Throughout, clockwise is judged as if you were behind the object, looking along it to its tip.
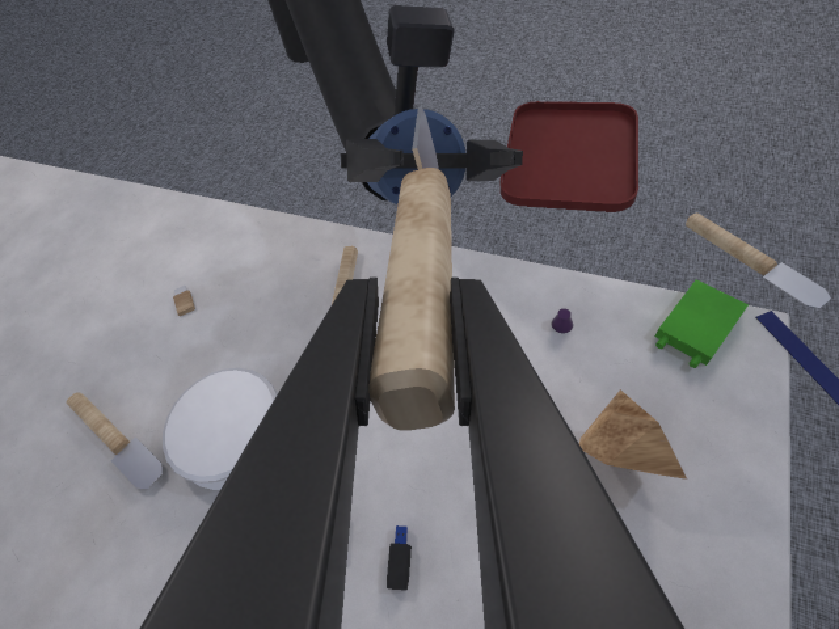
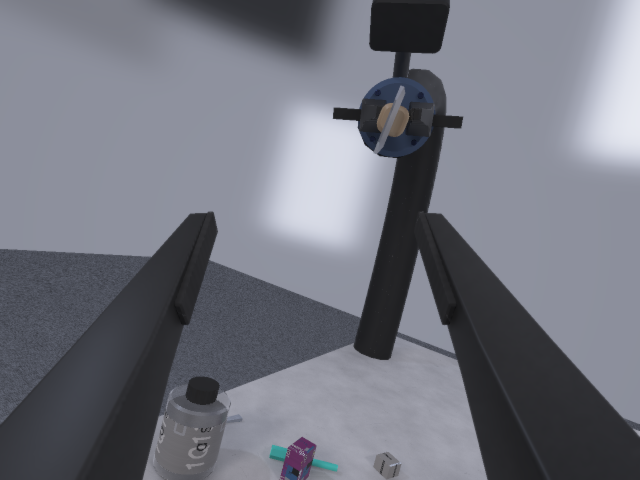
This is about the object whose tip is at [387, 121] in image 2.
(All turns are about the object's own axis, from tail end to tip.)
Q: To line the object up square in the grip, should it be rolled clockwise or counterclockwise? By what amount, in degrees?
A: clockwise, 16°
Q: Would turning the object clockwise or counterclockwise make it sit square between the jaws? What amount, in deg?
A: clockwise, 16°
